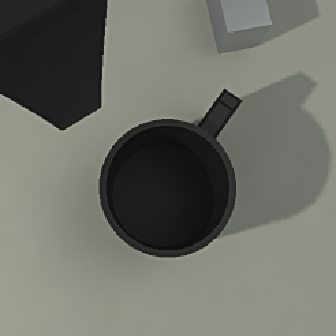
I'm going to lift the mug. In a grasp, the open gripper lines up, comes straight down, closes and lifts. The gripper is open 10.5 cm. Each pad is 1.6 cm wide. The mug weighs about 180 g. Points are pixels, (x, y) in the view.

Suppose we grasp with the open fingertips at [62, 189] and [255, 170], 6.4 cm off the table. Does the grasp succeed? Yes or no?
Yes
